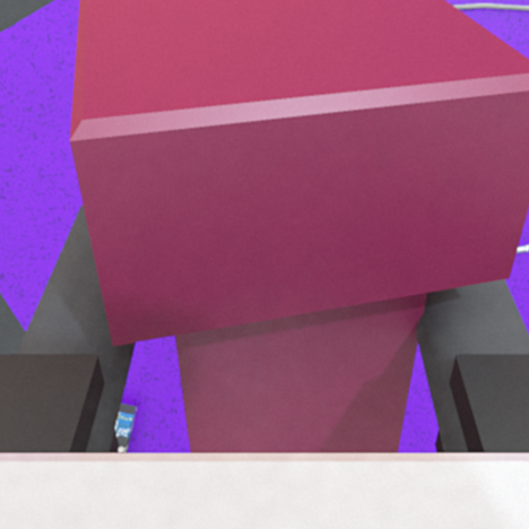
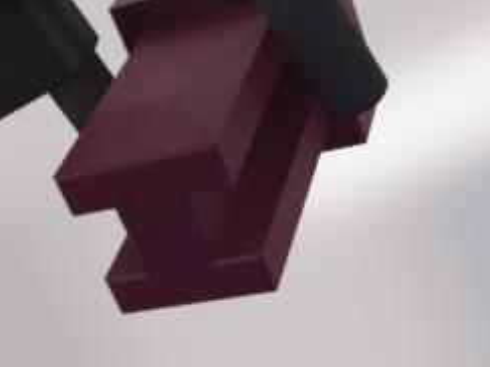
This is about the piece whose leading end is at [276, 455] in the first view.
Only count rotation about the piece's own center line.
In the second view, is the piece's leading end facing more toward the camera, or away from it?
Toward
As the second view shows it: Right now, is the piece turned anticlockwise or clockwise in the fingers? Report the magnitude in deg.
13° clockwise
